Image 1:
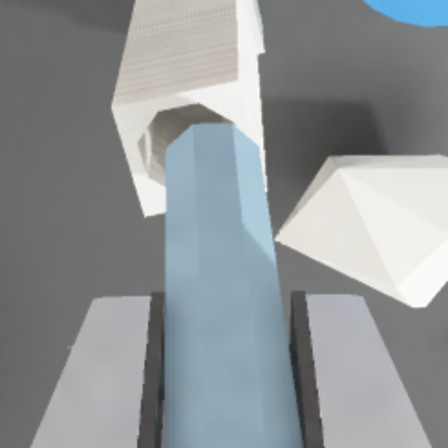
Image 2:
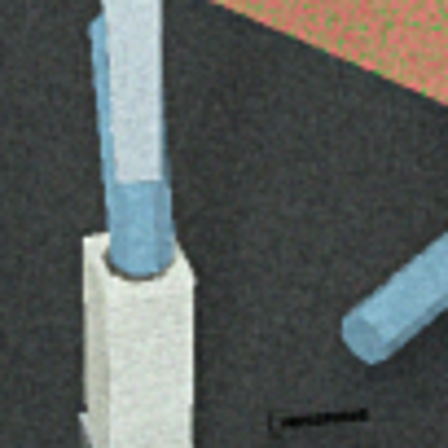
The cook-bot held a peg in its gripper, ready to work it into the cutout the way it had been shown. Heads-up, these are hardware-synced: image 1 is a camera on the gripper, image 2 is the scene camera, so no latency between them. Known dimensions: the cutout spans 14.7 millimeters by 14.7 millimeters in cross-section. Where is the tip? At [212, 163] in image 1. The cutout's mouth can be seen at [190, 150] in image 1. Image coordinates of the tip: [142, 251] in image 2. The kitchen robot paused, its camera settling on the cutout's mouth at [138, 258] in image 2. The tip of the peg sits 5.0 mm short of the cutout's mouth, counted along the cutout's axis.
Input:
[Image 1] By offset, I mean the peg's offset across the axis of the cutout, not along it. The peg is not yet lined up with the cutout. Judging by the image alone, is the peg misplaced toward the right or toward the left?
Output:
Toward the right
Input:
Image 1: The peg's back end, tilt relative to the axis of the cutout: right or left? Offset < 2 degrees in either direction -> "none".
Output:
right
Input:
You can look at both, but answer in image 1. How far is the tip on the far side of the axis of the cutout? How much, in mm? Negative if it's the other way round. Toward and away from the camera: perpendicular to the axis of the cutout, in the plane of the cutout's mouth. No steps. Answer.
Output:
-0.8
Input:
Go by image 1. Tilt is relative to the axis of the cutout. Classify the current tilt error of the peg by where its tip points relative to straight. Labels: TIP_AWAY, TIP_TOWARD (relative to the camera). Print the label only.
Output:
TIP_TOWARD
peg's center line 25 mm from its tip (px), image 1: [220, 275]
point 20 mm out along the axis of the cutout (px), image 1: [186, 224]
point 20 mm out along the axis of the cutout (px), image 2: [138, 187]
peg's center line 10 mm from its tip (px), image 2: [139, 217]
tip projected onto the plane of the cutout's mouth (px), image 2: [142, 268]
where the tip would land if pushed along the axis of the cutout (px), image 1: [213, 146]
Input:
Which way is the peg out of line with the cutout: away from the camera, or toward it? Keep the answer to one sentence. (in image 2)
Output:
It is out of line toward the camera.
